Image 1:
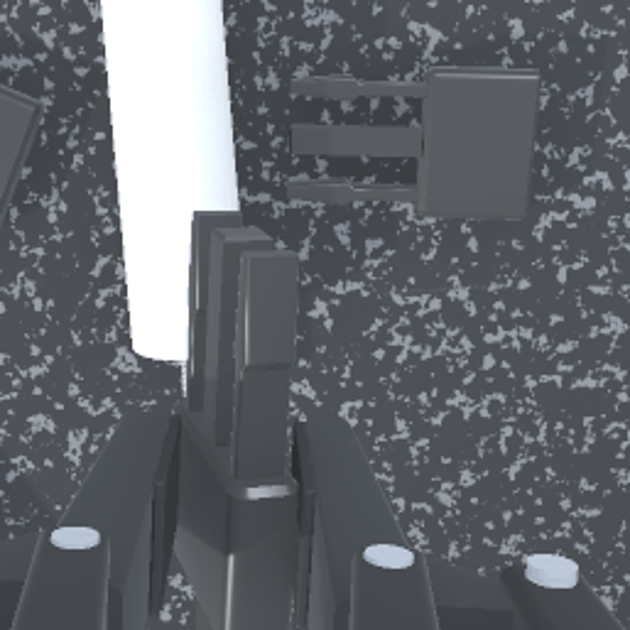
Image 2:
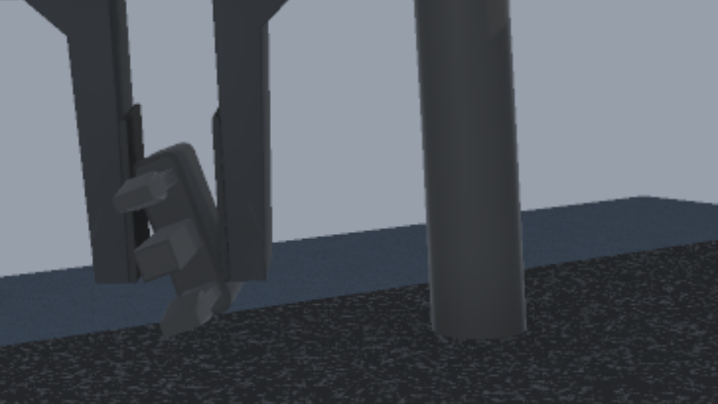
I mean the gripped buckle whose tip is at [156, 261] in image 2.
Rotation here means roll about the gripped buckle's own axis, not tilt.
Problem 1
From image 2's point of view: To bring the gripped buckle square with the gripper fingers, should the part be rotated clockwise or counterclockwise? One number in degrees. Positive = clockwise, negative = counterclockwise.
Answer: 18

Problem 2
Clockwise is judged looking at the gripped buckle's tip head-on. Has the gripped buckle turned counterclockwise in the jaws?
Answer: yes
